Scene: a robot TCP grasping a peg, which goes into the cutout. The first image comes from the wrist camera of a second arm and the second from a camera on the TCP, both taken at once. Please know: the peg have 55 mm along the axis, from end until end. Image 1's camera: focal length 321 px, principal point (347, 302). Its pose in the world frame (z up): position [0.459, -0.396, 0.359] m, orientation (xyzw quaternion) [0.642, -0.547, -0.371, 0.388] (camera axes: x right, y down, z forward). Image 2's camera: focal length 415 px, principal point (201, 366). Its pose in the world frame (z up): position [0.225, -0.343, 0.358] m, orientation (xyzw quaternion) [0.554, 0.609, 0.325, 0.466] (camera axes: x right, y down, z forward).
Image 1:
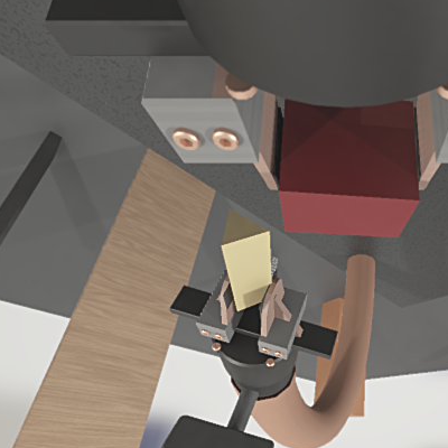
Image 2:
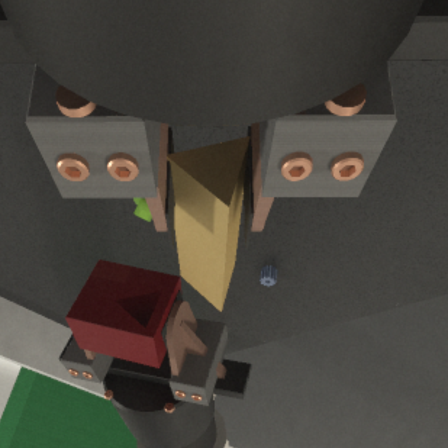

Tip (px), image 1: (240, 228)
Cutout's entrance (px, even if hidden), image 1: (318, 197)
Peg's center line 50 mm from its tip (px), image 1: (250, 291)
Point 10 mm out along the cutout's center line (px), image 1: (317, 212)
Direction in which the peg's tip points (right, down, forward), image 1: [0.18, -0.48, -0.86]
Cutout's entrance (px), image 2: (140, 306)
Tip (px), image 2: (212, 283)
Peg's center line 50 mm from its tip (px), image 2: (214, 181)
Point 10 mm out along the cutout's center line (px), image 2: (137, 289)
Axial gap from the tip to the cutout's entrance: 23.8 mm
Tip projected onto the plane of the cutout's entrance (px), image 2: (211, 324)
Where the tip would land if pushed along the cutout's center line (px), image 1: (226, 193)

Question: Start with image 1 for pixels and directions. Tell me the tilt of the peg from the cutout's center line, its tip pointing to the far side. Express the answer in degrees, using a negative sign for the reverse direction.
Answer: 13

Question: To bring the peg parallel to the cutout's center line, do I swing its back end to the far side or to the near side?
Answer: Far side

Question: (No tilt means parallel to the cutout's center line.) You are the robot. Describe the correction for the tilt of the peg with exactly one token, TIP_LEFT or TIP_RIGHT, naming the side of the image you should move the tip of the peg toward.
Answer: TIP_LEFT

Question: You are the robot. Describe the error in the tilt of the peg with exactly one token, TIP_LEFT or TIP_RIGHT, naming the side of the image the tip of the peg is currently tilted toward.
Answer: TIP_RIGHT

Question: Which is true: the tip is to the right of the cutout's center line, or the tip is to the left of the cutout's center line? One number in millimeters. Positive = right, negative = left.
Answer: -30.1

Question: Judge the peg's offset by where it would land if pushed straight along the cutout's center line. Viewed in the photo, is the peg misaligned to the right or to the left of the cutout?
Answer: Left

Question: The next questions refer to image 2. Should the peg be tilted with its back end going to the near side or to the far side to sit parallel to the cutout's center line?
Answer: Far side
